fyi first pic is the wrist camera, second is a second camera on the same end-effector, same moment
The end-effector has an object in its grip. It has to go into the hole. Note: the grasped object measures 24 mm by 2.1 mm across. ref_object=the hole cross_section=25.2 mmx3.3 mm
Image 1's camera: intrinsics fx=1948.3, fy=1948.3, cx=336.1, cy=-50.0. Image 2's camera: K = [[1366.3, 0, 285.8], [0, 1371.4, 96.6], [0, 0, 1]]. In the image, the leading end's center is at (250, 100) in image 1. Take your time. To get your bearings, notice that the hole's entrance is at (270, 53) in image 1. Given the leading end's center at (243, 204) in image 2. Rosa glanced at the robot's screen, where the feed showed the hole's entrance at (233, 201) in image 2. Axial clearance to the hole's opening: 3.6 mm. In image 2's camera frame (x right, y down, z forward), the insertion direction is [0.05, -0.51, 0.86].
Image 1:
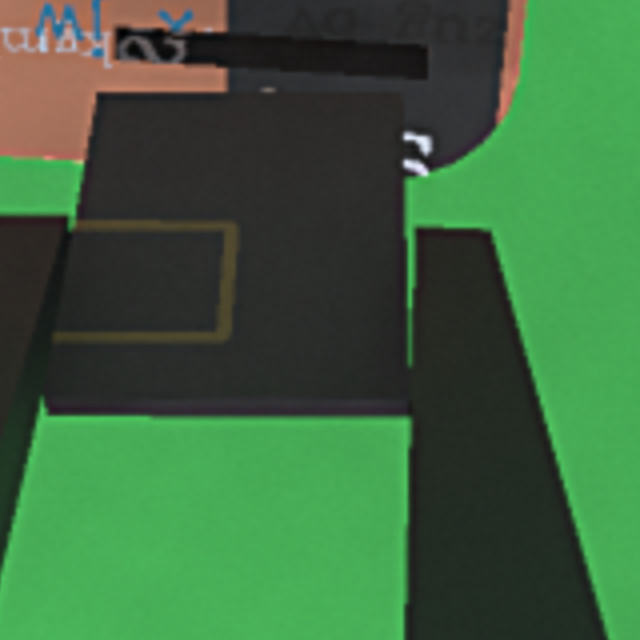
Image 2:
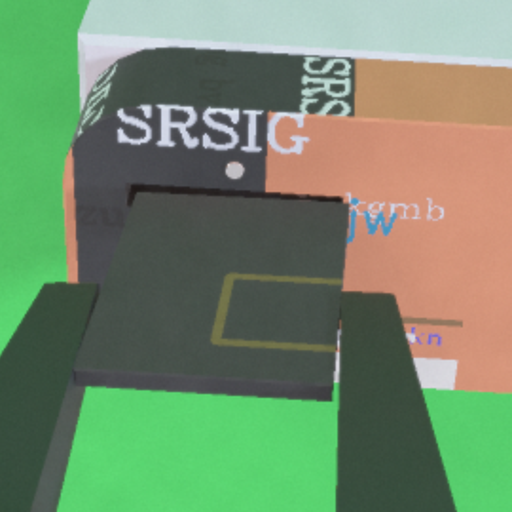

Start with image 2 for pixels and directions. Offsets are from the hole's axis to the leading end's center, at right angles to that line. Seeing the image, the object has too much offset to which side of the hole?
The right
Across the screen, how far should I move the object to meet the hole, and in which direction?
1.1 mm to the left
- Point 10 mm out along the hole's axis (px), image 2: (226, 254)
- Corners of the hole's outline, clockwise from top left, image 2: (125, 182), (343, 196), (342, 220), (125, 206)
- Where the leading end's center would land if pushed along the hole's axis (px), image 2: (245, 186)
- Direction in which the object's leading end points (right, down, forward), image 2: [0.09, -0.45, 0.89]
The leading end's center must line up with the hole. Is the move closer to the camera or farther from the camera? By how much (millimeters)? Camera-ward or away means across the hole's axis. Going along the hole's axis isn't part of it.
2.3 mm farther
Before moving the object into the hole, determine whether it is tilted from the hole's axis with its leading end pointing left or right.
Right
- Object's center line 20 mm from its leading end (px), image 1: (237, 279)
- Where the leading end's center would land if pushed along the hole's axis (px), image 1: (254, 75)
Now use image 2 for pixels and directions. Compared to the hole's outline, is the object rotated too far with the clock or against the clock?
against
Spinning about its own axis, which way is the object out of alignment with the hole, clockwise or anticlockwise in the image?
It's out anticlockwise.
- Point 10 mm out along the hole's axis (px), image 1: (260, 126)
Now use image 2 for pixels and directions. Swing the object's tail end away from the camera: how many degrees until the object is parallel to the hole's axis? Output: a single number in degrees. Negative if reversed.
3
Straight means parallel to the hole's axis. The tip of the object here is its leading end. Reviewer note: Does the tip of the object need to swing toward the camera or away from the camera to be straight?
The tip needs to swing 3° toward the camera.
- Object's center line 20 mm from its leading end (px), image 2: (219, 309)
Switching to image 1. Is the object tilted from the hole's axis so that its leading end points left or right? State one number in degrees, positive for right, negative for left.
-3
